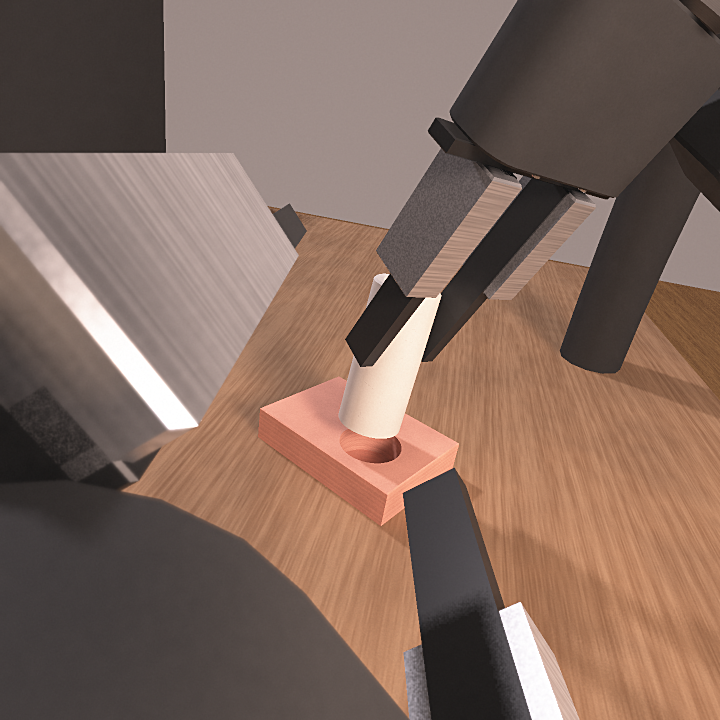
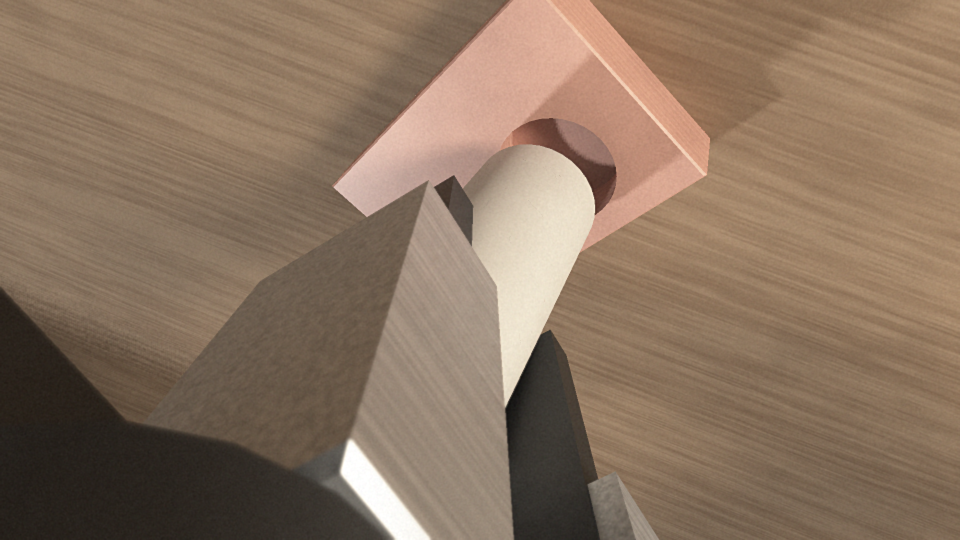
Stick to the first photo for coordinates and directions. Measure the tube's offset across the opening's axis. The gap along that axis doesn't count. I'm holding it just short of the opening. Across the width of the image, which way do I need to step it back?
To the right.
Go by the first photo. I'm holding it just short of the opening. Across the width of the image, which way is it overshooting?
To the left.
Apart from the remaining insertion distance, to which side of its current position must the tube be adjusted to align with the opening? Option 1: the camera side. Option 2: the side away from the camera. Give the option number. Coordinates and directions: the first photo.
1
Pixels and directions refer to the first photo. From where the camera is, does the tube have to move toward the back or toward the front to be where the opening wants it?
front
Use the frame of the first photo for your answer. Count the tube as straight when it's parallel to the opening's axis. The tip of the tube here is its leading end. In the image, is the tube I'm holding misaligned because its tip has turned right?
No
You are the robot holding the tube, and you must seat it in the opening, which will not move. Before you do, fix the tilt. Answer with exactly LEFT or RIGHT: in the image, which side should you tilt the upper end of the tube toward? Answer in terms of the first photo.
LEFT
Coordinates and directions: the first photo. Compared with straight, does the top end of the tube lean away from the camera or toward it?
away
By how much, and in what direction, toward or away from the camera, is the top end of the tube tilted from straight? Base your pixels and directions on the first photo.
5° away from the camera
